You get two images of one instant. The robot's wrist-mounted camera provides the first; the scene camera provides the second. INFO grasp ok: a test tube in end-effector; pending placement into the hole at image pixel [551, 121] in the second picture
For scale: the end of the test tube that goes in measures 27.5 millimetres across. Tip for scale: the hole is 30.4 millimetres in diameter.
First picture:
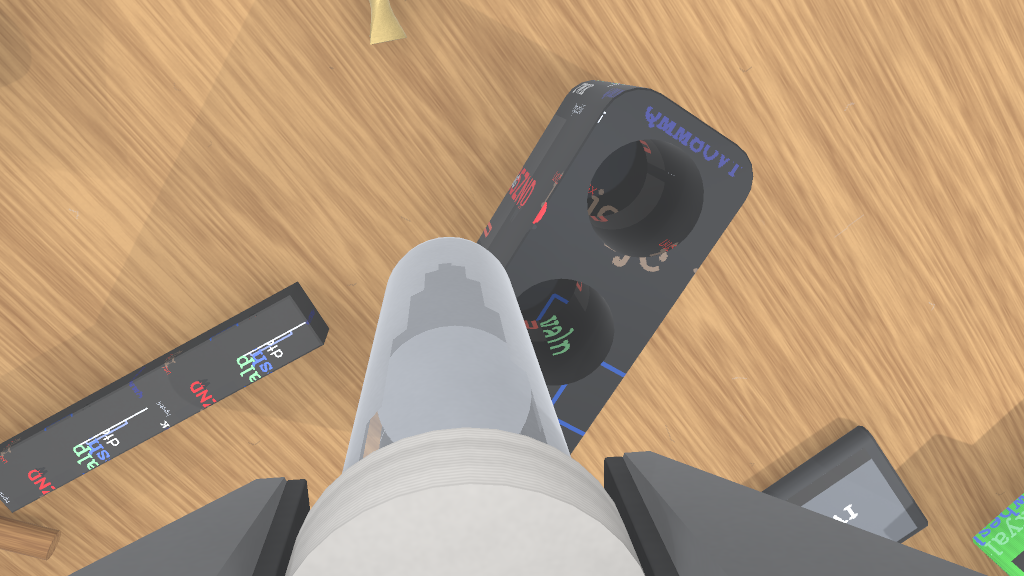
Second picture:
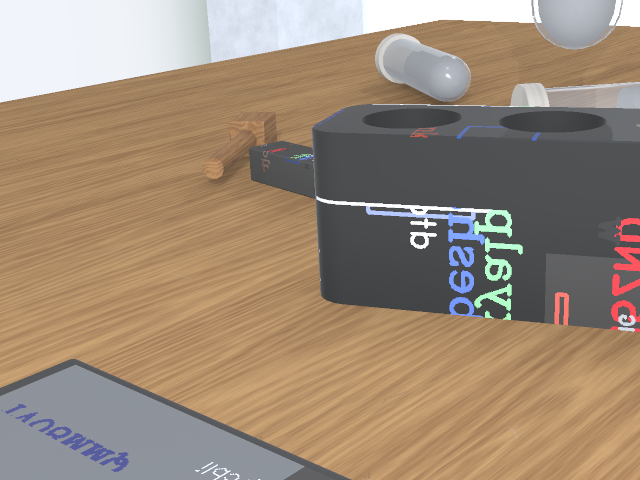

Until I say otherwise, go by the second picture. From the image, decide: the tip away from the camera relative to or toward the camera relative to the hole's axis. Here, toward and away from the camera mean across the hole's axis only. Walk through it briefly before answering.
The second picture: tip at (574, 48), hole at (551, 121)
The first picture: tip at (448, 283), hole at (558, 333)
Let g be the gap along the axis, d the offset away from the second picture's camera, and s the offset to the right in the second picture
s ≈ 6.0 mm
In the second picture it looks 22.6 mm out along the axis: 0.98 g + 0.2 d = 22.6
In the first picture it looks -21.2 mm out along the axis: 0.4 g - 0.69 d - 0.6 s = -21.2
Solving: g = 16.0 mm, d = 34.8 mm
Final answer: away
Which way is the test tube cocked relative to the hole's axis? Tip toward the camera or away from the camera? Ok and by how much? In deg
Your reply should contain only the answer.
toward, 1°
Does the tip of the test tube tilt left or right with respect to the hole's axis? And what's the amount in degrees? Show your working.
Tip at (574, 48)
10 mm back along its center line: (576, 15)
If it were straight, that would be at (575, 15)
The difference has a component of 0.5 px right
At about 3.34 px/mm, that's 0.5 / 3.34 = 0.1 mm
Its rear end leans asin(0.1 / 10) = 1° that way, so its tip points left
Final answer: left, 1°
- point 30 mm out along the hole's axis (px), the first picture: (580, 381)
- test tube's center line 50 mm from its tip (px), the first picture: (452, 365)
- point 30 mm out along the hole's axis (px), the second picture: (554, 14)
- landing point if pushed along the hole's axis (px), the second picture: (573, 98)
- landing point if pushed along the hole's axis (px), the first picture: (446, 264)
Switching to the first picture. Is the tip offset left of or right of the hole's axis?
left
